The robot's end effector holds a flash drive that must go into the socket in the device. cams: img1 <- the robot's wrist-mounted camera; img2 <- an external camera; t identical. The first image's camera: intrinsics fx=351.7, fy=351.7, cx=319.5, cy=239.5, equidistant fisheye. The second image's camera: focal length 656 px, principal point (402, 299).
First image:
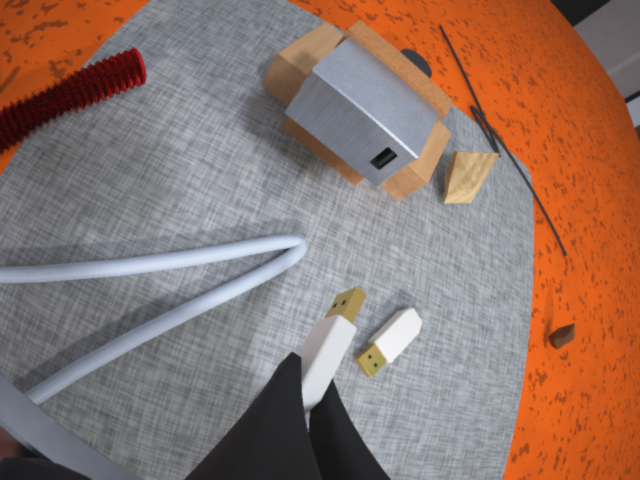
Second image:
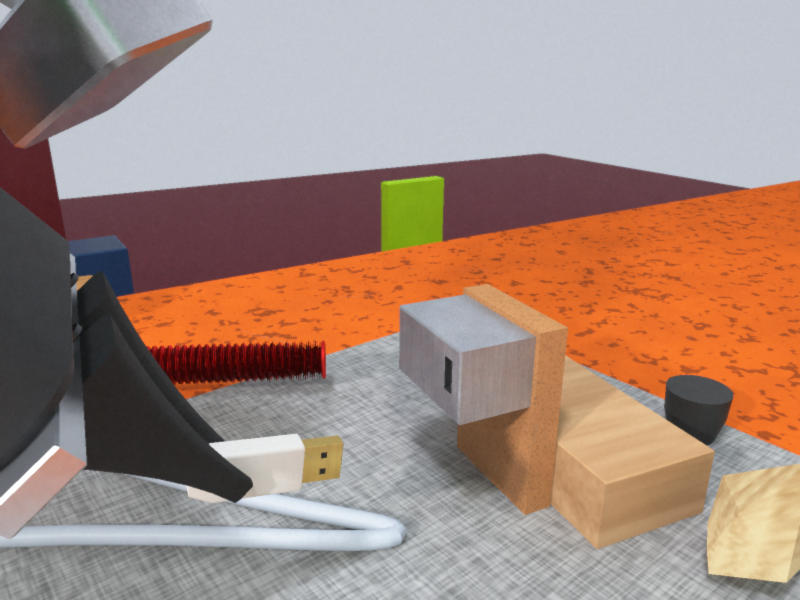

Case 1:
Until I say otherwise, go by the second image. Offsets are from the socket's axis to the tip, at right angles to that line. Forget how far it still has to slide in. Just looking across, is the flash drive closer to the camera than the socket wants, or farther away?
closer
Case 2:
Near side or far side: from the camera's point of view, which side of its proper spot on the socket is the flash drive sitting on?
Near side
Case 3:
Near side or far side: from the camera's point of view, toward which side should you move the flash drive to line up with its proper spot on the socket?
Far side
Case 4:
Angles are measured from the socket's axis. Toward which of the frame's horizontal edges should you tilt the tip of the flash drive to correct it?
Toward the top edge
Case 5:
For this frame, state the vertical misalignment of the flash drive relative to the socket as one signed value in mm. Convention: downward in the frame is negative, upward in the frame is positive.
-16.7 mm
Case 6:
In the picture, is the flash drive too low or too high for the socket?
It's too low in the picture.
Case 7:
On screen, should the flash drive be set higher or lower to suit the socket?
higher
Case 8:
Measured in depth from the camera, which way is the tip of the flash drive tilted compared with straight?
Away from the camera
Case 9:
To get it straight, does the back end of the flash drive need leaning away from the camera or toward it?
Away from the camera
